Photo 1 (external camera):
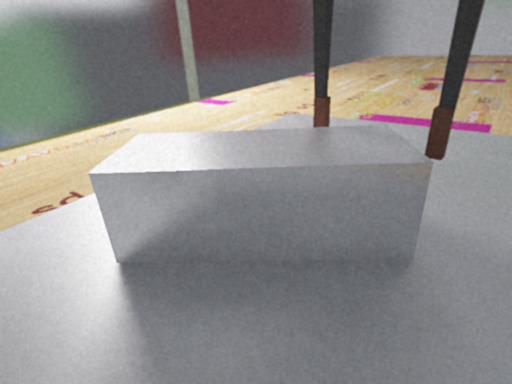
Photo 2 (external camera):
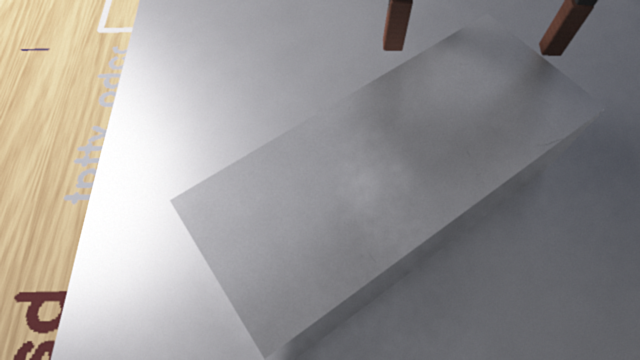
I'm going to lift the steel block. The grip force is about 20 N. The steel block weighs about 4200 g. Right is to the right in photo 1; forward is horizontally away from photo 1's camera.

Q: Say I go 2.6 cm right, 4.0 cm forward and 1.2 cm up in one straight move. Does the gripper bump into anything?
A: No.
